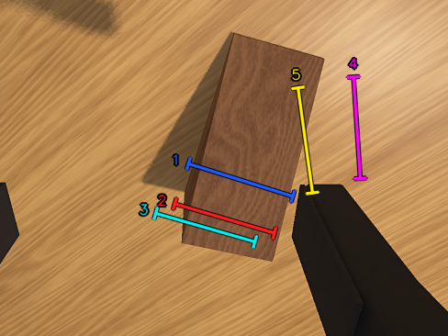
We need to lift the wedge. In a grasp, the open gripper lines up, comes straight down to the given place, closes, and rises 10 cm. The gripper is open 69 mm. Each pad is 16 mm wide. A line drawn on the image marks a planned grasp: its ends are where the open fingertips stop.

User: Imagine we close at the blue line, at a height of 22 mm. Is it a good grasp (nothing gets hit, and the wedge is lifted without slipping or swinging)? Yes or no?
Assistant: Yes
